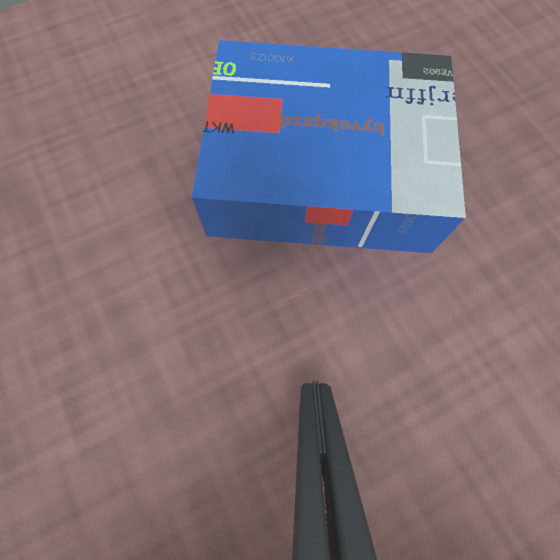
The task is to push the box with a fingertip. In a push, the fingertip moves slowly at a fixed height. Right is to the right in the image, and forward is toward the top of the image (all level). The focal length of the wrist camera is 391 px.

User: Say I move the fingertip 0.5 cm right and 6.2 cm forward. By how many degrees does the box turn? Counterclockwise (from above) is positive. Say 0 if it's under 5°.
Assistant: 0

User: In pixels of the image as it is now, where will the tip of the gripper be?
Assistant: [325, 184]

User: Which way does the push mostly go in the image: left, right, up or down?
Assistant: up

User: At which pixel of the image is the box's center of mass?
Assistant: [326, 147]
